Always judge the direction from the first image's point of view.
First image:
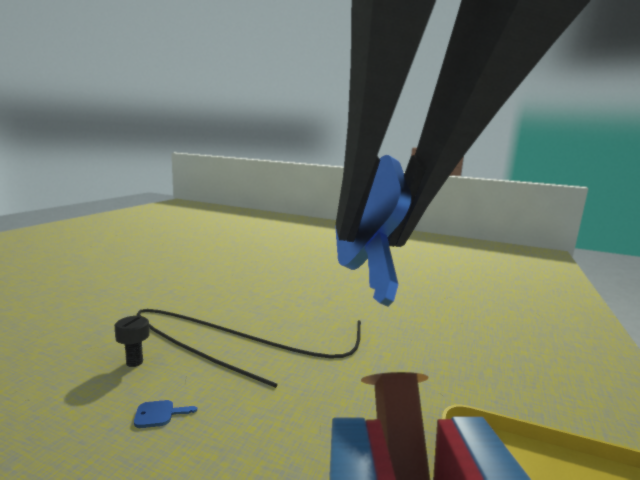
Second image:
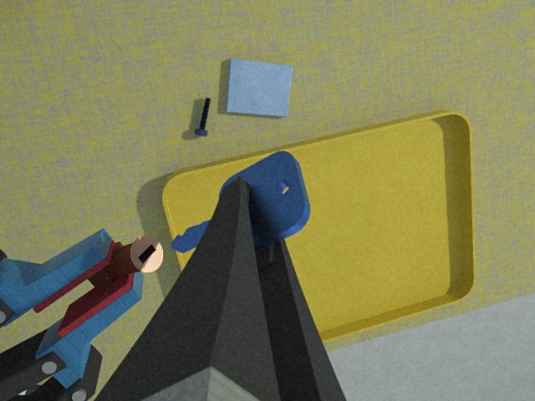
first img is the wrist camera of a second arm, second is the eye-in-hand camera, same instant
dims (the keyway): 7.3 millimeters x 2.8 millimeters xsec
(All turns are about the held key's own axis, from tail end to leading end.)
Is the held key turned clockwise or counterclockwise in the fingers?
clockwise
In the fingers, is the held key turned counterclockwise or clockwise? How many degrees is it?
clockwise, 19 degrees
